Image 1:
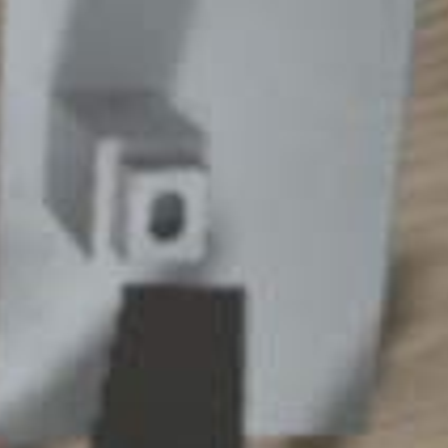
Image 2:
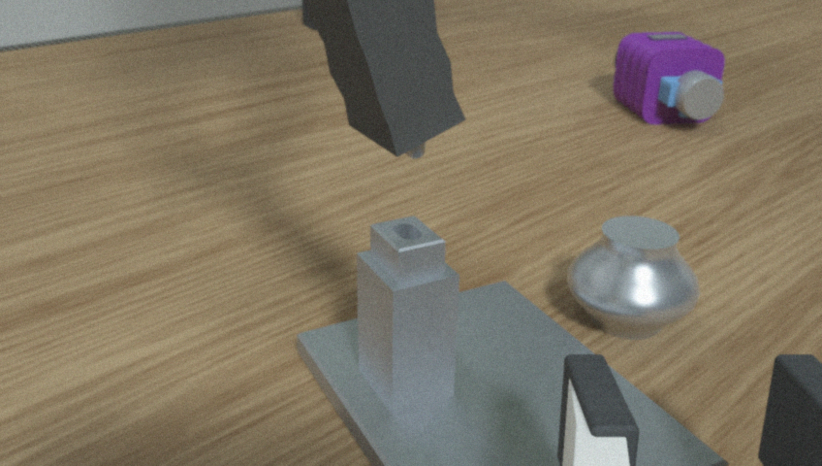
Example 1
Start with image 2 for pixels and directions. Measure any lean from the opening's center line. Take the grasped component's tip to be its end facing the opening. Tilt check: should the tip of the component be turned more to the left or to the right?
left

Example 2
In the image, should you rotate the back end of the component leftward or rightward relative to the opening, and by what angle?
Rightward, 16°

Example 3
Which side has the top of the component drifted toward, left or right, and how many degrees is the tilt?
Left, 16°

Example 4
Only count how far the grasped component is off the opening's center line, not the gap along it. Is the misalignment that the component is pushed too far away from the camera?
No

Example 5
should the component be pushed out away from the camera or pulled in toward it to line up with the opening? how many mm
pushed out away from the camera, 8.9 mm

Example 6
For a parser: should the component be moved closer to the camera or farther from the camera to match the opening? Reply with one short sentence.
It should be moved farther from the camera.

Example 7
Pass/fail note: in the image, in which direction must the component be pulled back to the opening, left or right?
Left

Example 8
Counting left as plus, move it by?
1.1 mm

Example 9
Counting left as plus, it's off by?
-1.1 mm

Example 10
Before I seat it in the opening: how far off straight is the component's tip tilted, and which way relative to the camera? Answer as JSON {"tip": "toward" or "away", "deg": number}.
{"tip": "away", "deg": 9}

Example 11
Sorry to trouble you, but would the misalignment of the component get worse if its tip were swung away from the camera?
Yes
